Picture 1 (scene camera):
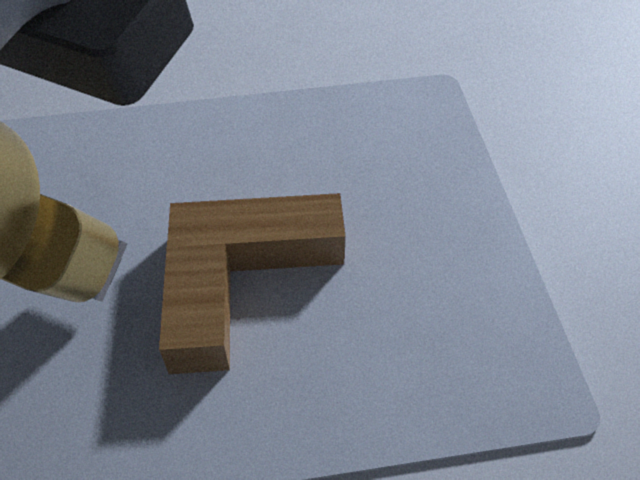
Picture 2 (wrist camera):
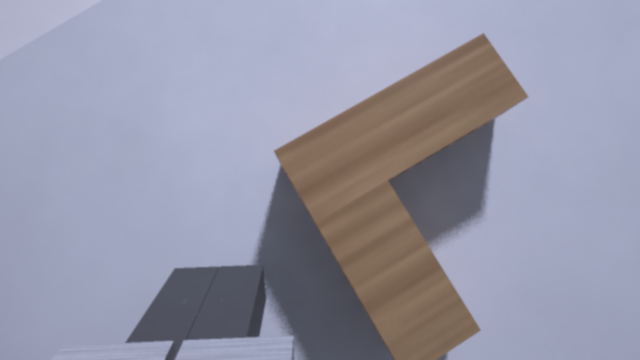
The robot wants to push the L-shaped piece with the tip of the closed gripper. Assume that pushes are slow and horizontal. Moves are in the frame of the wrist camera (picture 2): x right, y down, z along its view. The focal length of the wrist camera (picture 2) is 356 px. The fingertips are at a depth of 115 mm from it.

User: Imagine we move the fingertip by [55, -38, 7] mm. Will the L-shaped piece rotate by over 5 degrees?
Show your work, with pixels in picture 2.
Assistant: The push goes from [222, 281] to [389, 164].
In picture 2, it goes mostly right.
The center of mass is at [393, 185].
The push's line passes above the center of mass.
Pushing right, above the center of mass, turns it clockwise.
Answer: Yes.
